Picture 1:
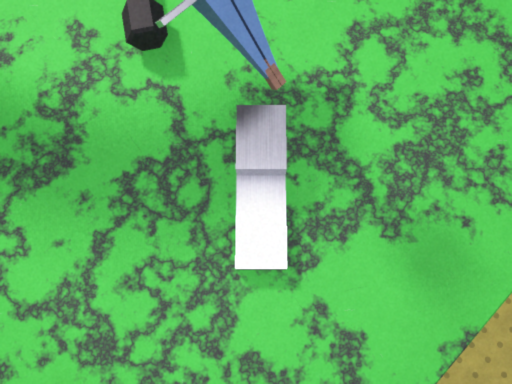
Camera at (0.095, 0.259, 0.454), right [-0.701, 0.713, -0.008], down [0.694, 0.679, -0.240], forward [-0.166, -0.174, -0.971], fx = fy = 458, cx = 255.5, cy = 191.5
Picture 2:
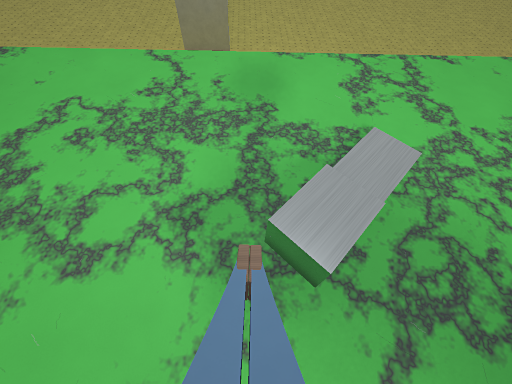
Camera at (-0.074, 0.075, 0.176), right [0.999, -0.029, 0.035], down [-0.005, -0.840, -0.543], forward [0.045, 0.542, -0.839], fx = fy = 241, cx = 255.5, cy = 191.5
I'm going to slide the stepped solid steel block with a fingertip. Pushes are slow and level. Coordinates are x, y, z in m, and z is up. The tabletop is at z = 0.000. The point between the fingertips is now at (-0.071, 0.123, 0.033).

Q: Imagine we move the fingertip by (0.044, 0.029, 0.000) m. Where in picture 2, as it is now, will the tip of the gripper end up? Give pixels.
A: (313, 209)

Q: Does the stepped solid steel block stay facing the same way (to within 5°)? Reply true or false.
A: true

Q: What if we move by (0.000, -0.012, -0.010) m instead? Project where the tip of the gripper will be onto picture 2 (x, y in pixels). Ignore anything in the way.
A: (249, 278)

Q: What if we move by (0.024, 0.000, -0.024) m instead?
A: (283, 264)

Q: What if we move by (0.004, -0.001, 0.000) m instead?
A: (255, 254)

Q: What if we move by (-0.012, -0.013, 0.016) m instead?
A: (226, 267)

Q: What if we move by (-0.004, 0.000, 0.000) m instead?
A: (242, 253)

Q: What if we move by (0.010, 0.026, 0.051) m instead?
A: (270, 167)

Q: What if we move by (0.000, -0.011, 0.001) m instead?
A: (250, 271)

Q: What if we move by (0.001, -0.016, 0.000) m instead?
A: (252, 280)
